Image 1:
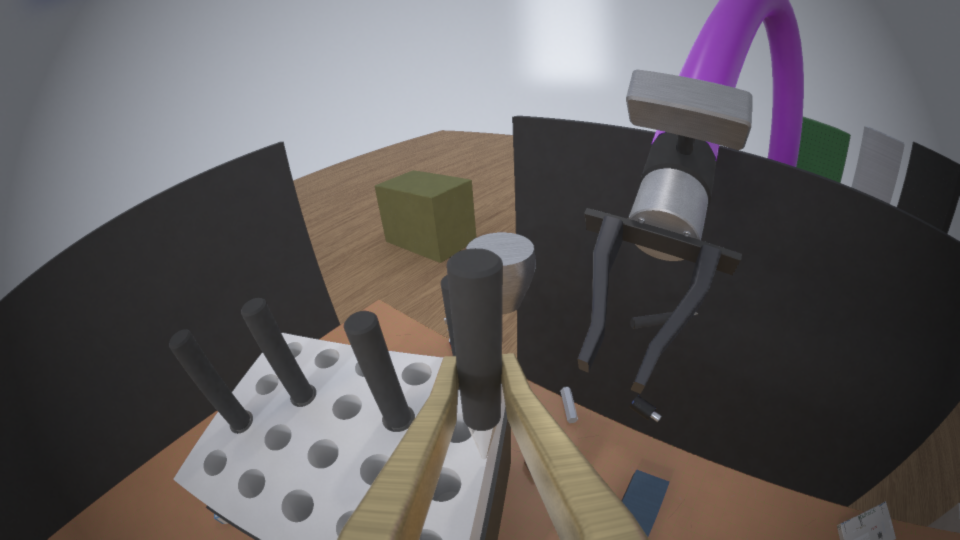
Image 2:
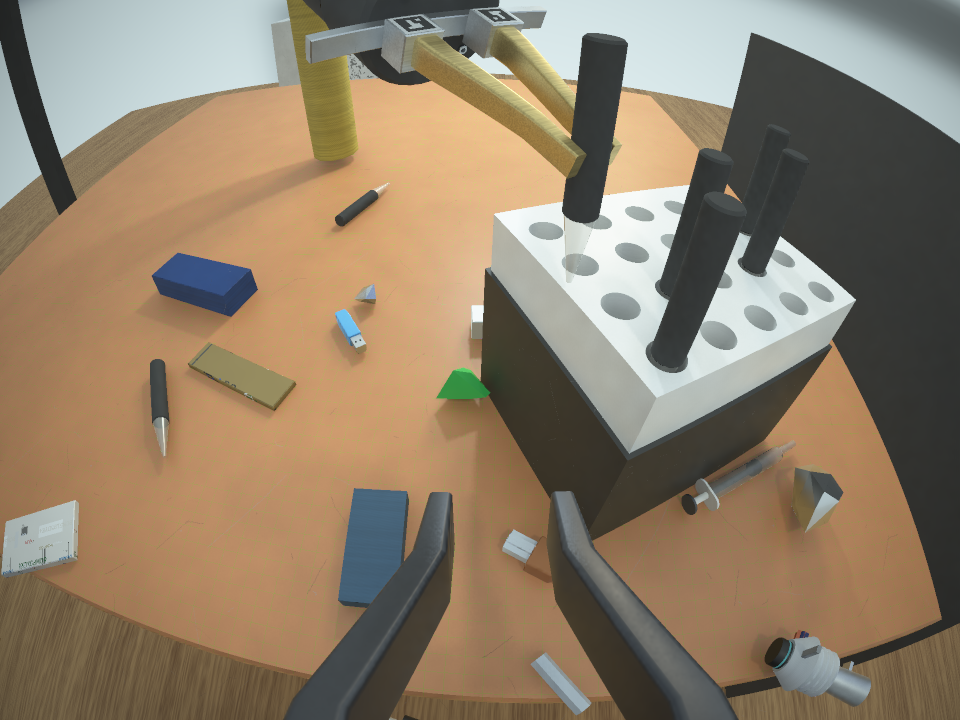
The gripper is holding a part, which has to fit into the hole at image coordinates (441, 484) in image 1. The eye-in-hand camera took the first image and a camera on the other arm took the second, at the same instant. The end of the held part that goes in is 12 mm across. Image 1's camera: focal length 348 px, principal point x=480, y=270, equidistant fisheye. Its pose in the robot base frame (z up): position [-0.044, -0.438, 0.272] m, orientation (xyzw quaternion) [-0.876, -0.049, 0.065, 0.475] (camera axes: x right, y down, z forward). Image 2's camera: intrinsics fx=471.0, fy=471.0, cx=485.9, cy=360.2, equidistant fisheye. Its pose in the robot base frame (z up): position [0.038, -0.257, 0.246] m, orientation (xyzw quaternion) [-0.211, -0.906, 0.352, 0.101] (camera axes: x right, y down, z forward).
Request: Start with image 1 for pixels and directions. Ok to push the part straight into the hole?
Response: No. Swing the part's top 2 degrees left, pivoting on its bottom. Move the part 20 mm left and 6 mm closer to the camera. Then push it straight in.
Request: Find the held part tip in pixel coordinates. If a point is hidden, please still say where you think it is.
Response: x=483, y=456
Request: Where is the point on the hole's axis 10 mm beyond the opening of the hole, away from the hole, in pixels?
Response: x=437, y=475
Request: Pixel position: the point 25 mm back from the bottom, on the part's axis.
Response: x=482, y=425
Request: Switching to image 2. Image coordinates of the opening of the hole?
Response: x=580, y=264
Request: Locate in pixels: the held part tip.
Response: x=568, y=281
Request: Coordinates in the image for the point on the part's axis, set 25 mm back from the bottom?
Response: x=577, y=228
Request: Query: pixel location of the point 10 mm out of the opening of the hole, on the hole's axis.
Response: x=584, y=245
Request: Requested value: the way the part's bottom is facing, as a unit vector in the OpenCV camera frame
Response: [-0.02, 0.65, 0.76]
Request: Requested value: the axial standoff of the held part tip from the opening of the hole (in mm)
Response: 5
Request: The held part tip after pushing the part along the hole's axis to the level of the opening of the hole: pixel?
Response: x=567, y=291
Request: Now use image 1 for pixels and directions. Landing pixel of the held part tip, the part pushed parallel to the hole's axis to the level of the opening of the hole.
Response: x=484, y=461
